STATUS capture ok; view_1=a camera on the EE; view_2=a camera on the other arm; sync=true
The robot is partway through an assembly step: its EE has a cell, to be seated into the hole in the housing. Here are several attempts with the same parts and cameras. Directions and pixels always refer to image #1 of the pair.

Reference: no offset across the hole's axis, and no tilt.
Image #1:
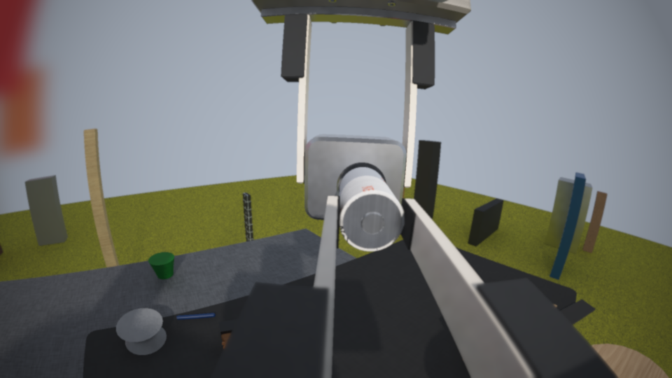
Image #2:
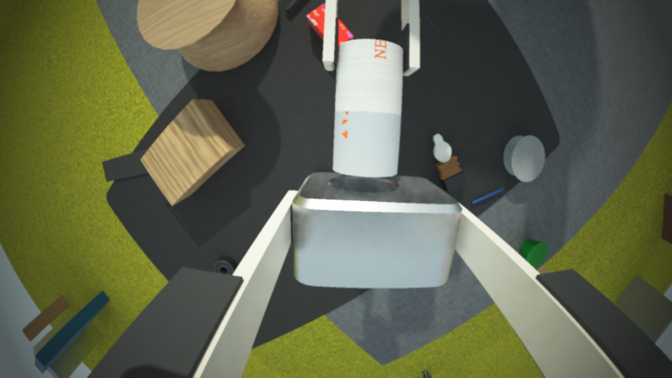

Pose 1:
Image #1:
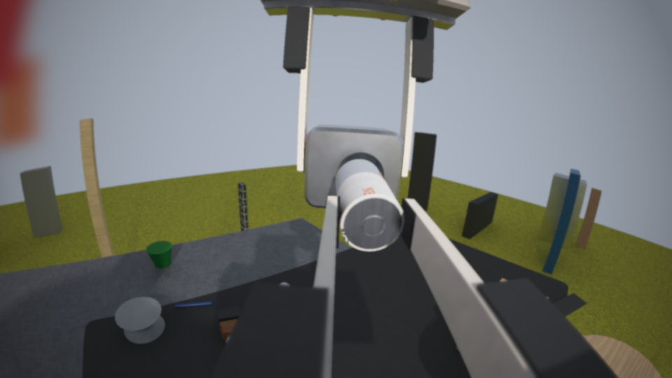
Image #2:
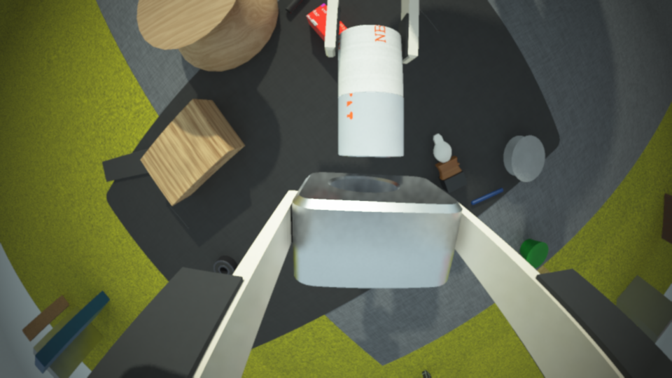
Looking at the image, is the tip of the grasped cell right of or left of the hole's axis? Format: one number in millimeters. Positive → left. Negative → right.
1.9

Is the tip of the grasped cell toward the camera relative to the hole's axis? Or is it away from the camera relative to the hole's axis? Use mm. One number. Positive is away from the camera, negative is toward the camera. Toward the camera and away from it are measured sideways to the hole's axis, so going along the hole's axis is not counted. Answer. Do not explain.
-0.9

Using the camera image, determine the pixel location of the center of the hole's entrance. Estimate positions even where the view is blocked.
[360, 176]

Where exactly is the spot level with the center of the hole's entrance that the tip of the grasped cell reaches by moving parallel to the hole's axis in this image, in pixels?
[356, 176]

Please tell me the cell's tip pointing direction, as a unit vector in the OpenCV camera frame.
[-0.04, -0.37, 0.93]

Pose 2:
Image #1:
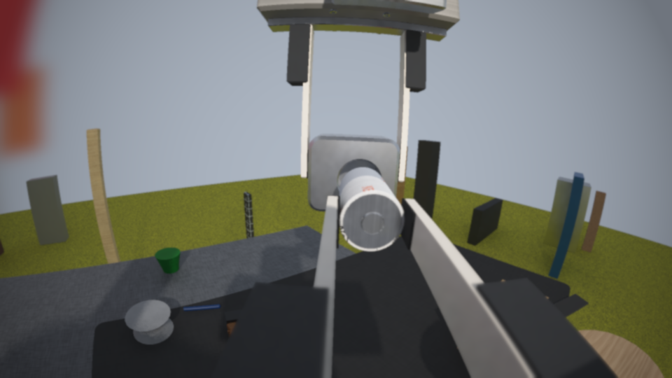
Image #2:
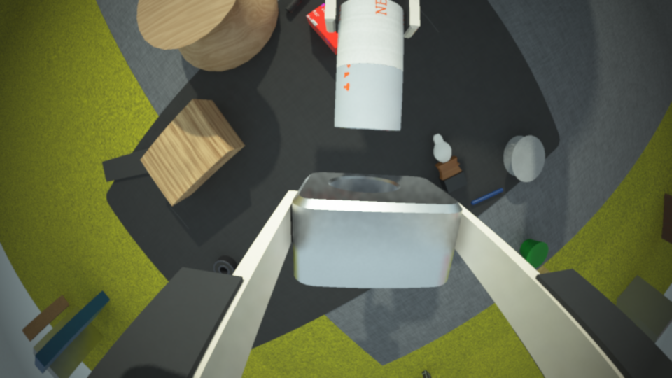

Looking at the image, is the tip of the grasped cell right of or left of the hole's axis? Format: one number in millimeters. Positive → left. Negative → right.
0.0

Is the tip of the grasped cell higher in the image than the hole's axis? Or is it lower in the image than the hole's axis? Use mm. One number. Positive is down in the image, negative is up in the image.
-0.5

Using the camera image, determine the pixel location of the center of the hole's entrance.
[359, 181]

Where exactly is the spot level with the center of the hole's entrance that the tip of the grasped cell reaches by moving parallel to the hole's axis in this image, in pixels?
[359, 180]

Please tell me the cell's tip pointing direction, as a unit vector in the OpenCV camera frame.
[0.02, -0.26, 0.97]

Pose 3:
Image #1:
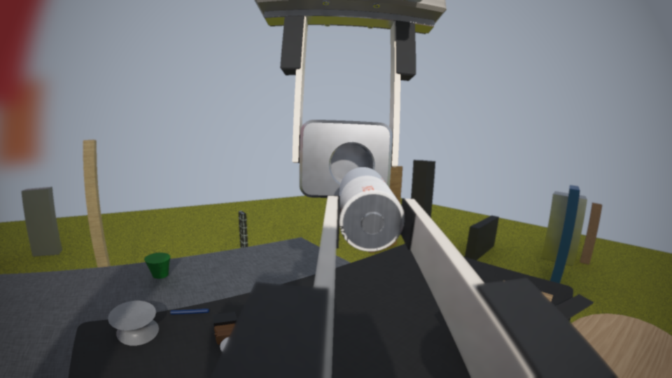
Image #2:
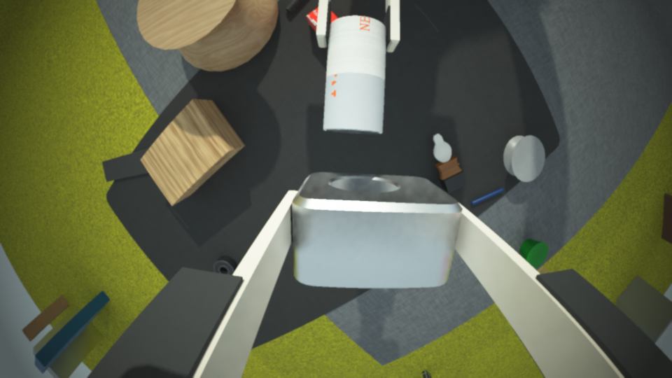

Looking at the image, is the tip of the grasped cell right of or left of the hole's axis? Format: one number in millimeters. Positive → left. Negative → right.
-4.8

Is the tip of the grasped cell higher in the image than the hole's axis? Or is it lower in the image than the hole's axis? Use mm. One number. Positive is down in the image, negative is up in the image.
12.2

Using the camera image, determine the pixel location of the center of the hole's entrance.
[352, 165]

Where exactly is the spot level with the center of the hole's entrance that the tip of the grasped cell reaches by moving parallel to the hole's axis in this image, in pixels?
[359, 184]

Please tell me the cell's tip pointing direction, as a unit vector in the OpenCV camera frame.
[0.02, -0.26, 0.97]

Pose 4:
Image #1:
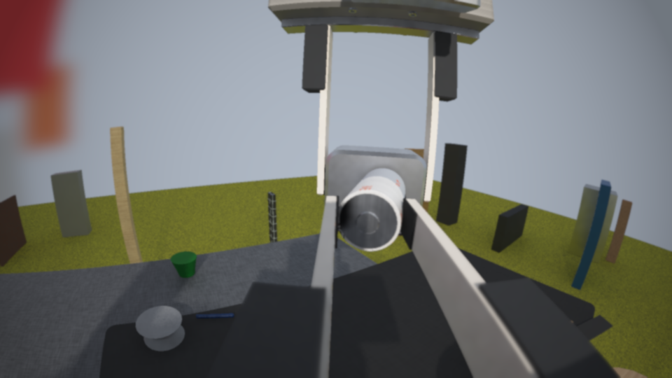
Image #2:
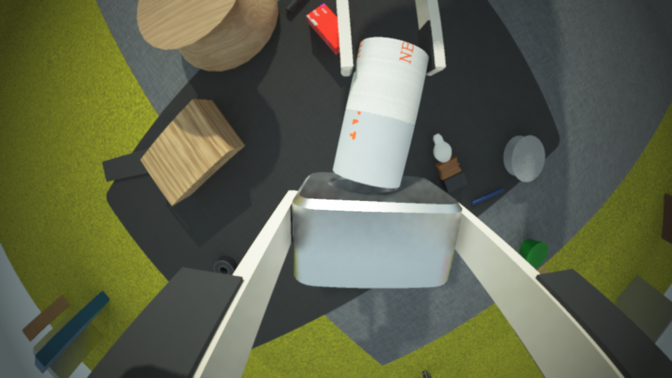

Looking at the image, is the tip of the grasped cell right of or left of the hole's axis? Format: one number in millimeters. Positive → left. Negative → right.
-1.9

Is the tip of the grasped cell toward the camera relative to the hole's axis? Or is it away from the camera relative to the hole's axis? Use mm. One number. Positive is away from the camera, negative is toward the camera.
-7.1

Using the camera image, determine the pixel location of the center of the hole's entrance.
[381, 200]

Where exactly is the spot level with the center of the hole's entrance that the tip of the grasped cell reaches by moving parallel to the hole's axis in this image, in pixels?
[382, 188]

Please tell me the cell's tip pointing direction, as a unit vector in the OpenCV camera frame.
[0.28, -0.24, 0.93]

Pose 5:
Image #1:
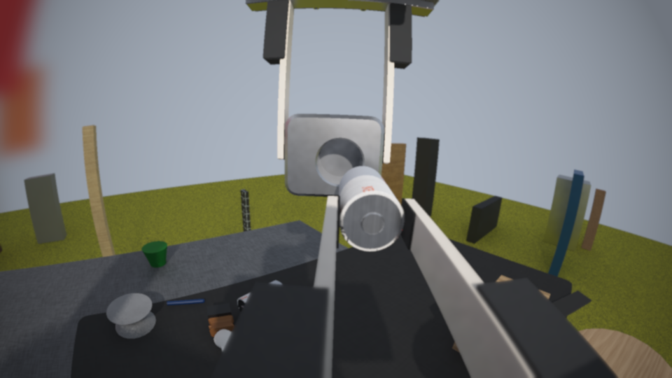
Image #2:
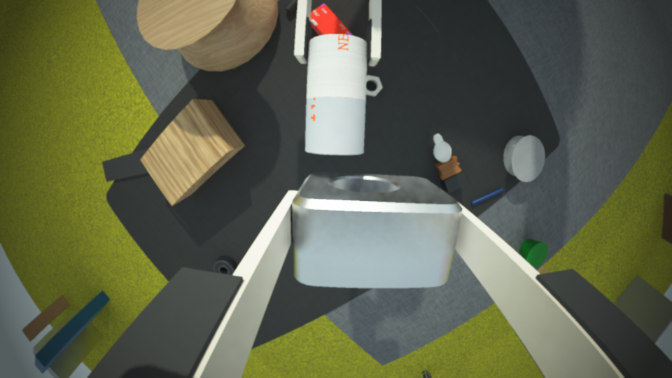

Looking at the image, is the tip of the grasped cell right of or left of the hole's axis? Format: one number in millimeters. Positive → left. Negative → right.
-12.5

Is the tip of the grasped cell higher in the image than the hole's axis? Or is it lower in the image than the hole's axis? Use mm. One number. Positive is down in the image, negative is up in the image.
13.1

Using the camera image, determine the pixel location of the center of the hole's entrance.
[340, 162]

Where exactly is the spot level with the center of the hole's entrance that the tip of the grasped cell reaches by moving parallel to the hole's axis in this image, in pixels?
[360, 183]

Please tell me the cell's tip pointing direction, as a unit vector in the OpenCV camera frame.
[0.01, -0.27, 0.96]
